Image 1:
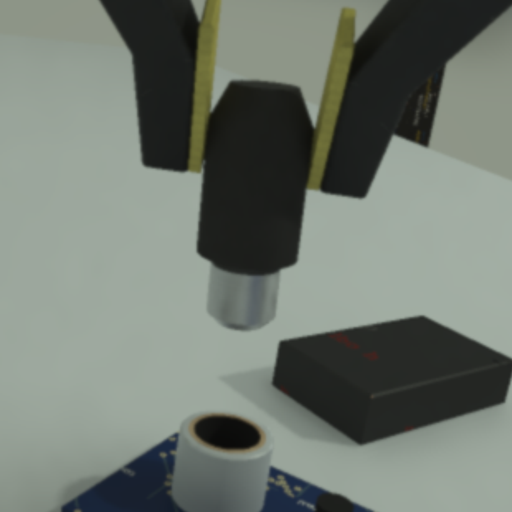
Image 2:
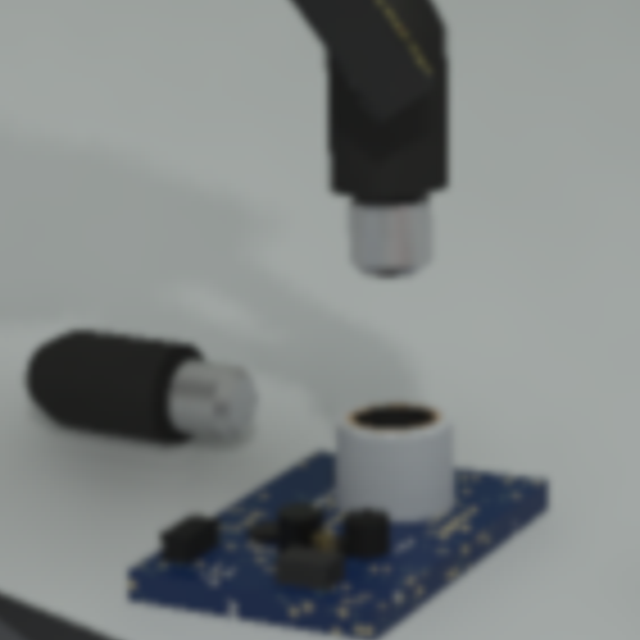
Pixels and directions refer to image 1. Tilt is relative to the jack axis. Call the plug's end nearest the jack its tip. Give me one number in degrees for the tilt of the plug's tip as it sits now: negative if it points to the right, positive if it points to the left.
-3°
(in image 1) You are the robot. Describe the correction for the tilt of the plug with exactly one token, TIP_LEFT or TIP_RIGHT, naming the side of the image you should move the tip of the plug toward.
TIP_LEFT
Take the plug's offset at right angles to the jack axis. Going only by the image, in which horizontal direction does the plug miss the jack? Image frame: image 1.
Leftward
